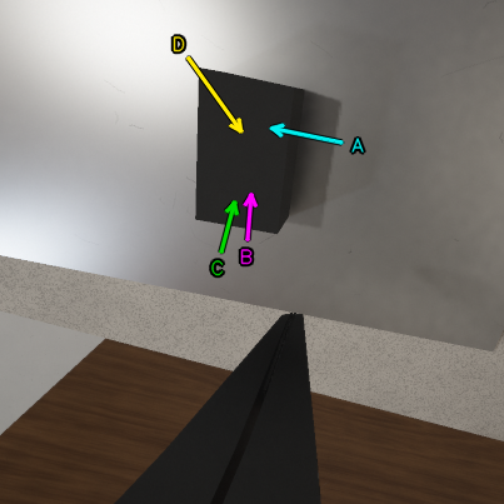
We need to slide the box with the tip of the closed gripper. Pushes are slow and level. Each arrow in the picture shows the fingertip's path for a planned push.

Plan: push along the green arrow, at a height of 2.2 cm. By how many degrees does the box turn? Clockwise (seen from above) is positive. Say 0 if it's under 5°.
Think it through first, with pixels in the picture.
The push goes from [221, 251] to [234, 202].
In the picture, it goes mostly up.
The center of mass is at [250, 153]. Projected to the push's height, it's at [245, 155].
The push's line passes through the center of mass.
Pushing up, through the center of mass, slides it with almost no turn.
Answer: 0
